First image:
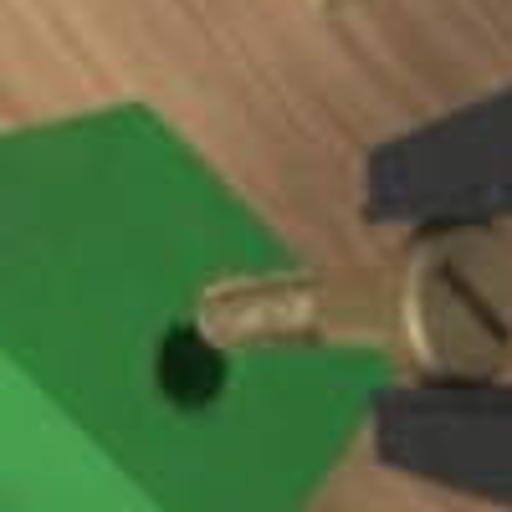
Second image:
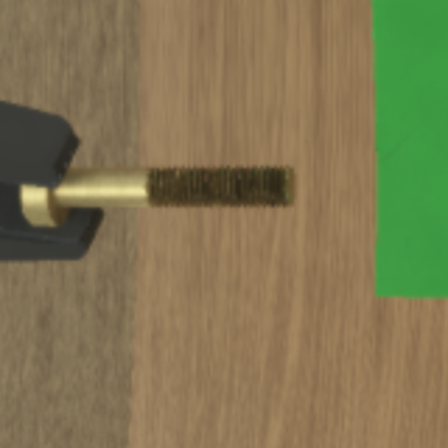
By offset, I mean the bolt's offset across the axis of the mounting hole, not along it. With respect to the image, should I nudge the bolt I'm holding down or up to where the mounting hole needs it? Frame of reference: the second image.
up
